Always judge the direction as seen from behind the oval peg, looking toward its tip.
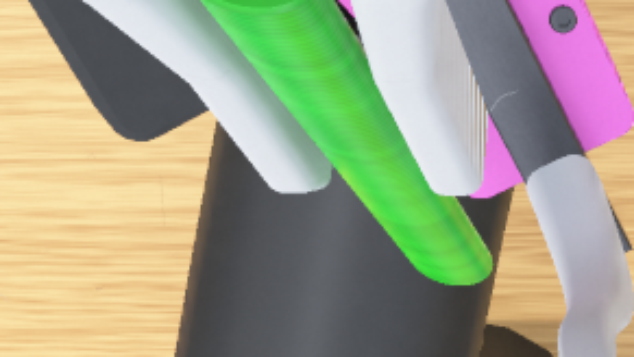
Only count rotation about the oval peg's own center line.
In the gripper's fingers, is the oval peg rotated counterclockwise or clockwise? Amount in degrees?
clockwise, 17°
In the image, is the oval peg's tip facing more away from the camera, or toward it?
away
